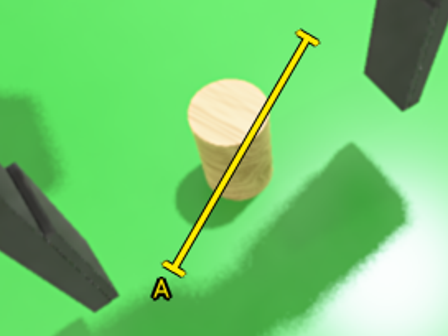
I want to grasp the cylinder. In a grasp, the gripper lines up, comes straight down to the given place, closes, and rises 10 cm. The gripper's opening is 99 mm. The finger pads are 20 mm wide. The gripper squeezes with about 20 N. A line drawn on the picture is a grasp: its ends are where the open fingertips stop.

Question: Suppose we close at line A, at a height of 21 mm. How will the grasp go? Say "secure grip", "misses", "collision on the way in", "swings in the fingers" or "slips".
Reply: secure grip
